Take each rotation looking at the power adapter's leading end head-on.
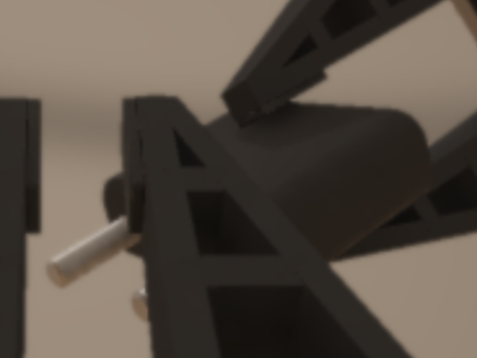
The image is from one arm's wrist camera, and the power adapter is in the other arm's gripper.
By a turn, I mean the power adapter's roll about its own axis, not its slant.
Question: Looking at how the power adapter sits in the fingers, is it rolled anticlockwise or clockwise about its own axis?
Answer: clockwise
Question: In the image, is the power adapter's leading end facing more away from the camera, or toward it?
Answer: toward
